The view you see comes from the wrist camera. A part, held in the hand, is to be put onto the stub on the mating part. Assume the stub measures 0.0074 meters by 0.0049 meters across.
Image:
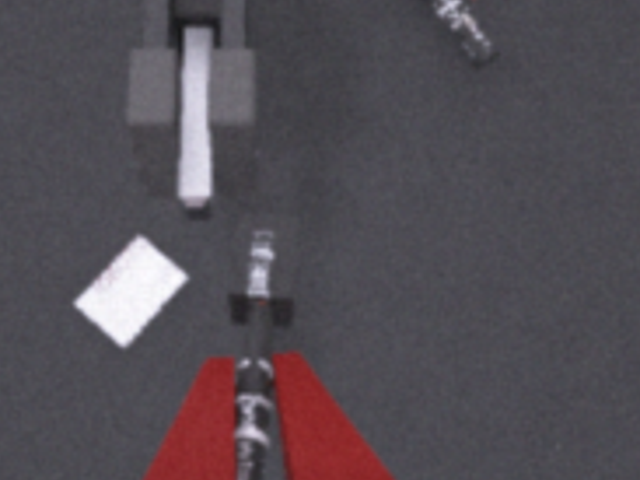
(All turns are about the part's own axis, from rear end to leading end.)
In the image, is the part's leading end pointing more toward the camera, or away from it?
away
